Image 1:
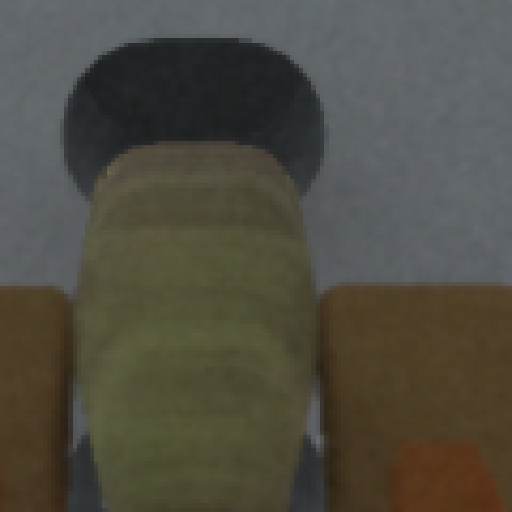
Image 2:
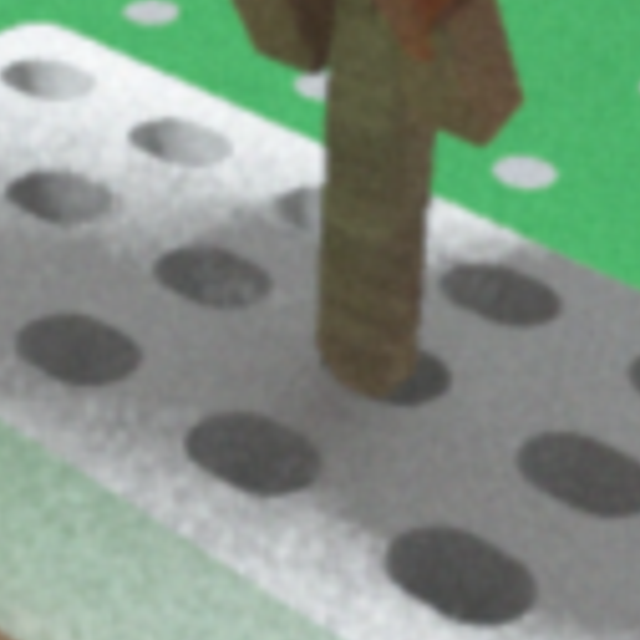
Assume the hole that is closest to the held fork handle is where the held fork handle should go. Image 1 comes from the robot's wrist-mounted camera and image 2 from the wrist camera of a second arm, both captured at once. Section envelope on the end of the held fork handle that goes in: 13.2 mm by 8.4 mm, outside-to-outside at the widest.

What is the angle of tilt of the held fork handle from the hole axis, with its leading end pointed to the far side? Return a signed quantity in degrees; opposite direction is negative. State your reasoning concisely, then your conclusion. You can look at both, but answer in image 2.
If it were straight, the held fork handle would be seen about 54° from end-on
It's seen about 54° from end-on
Its rear end leans 54 - 54 = 0°
Final answer: 0
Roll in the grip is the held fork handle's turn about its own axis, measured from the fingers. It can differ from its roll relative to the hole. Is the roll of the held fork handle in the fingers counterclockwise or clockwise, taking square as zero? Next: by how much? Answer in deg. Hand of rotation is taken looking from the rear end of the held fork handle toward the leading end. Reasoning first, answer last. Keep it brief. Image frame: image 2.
Across its leading end, its midline runs from (339, 367) to (389, 394)
Square in the fingers, that would run from (339, 367) to (389, 394)
So it's rolled about 0°
Final answer: 0°
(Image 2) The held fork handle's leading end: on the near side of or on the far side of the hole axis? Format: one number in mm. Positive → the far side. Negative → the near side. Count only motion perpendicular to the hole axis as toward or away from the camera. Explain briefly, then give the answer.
Leading end at (364, 381), hole at (385, 367)
Gap along the axis ≈ 0.2 mm
Pushed straight in, it lands at (364, 382)
Its miss has a component of 15.7 px to the near side
Scale that way ≈ 4.79 px/mm
Offset = 15.7 / 4.79 = 3.3 mm
Final answer: -3.3
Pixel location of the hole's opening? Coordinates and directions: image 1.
(193, 134)
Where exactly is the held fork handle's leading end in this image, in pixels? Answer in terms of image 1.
(195, 198)
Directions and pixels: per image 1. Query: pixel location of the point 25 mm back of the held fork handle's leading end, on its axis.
(195, 283)
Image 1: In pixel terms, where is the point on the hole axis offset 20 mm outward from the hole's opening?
(194, 192)
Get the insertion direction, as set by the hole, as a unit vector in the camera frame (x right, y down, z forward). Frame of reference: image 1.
[0.00, 0.00, 1.00]
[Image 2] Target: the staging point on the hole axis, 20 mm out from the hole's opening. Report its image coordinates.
(395, 224)
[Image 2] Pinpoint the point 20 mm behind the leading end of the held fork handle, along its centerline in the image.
(373, 236)
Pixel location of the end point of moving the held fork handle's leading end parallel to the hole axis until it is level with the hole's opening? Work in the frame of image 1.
(195, 198)
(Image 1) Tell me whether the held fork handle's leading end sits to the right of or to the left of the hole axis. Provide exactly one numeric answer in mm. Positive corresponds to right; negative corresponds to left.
0.1
